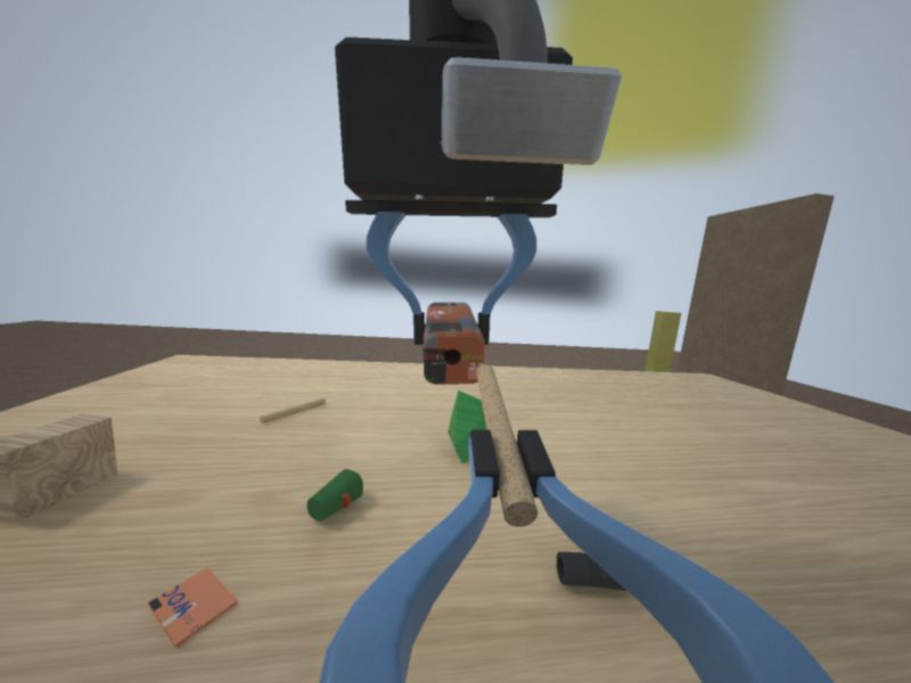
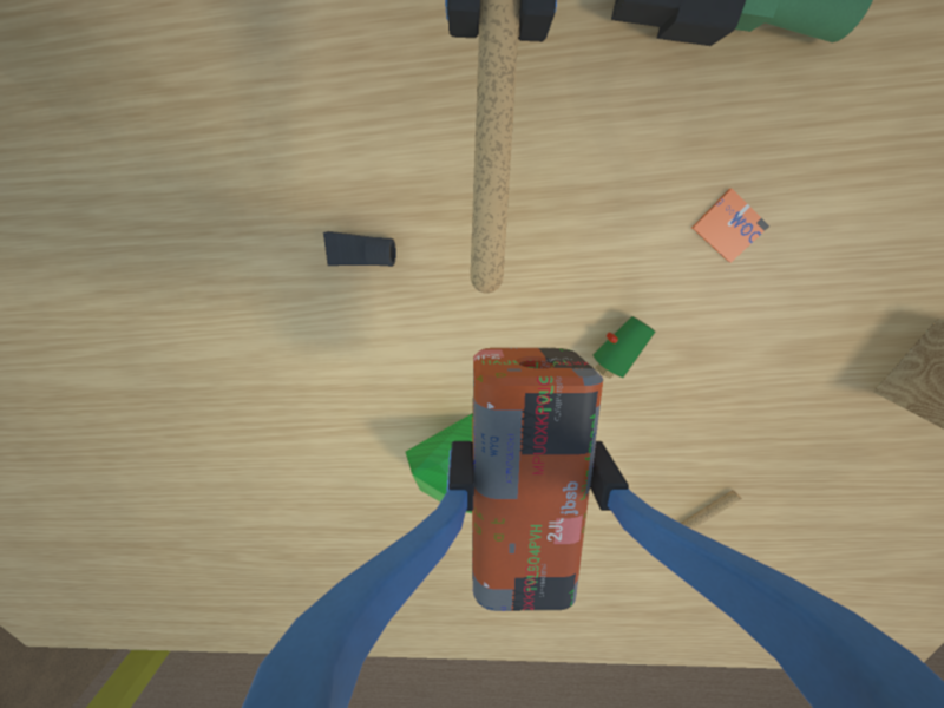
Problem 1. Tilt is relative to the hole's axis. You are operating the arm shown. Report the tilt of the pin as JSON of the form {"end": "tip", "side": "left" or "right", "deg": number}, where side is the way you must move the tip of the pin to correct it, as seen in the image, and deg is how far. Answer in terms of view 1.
{"end": "tip", "side": "left", "deg": 2}
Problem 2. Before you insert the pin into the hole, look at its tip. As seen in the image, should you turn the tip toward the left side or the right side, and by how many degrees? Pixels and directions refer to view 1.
The left side, 2 degrees
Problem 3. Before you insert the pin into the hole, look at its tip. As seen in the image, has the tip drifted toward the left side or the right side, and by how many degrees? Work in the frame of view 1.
The right side, 2 degrees
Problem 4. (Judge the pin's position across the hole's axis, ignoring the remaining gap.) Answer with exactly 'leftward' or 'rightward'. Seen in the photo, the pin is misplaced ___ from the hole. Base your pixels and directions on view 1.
rightward
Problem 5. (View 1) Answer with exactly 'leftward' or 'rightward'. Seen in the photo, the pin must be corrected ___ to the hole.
leftward
